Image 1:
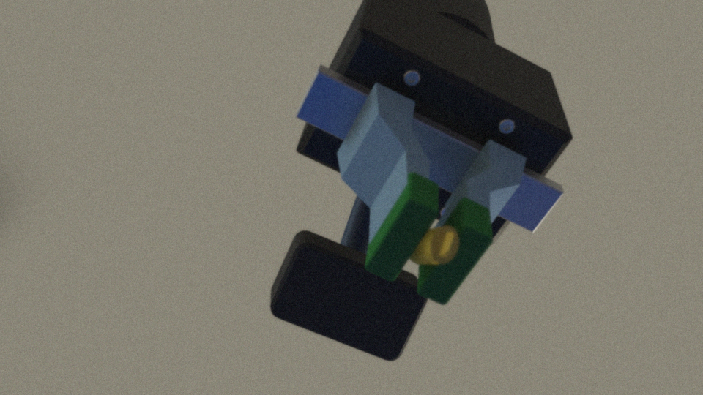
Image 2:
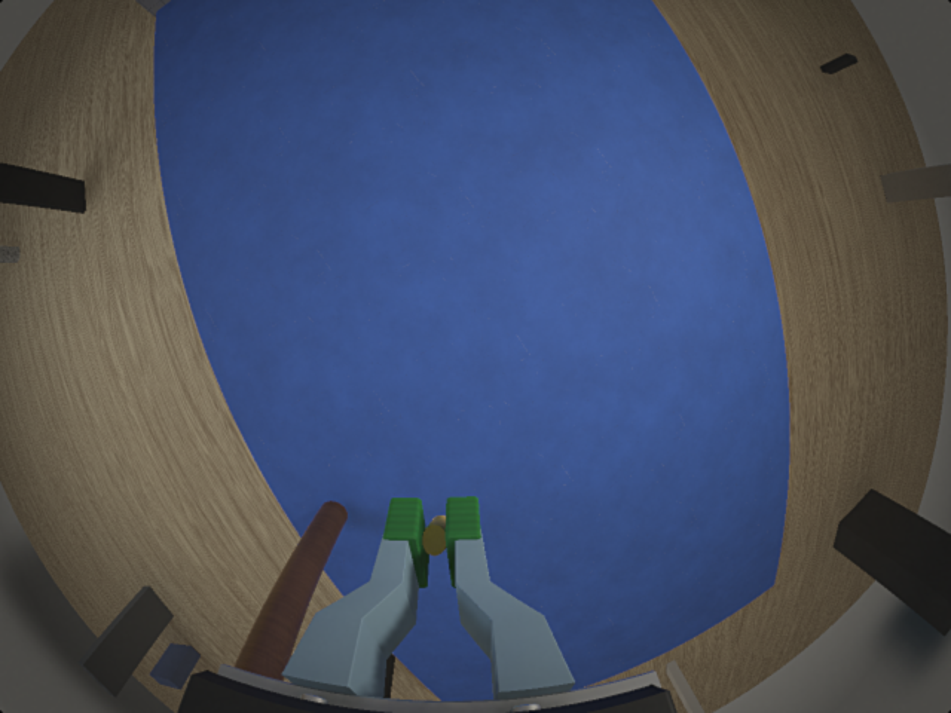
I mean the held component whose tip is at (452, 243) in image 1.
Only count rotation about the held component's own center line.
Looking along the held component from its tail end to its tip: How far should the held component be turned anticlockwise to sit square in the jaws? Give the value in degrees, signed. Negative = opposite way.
5
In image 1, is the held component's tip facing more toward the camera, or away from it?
Toward
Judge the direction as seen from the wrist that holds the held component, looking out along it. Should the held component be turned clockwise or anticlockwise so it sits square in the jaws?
Anticlockwise
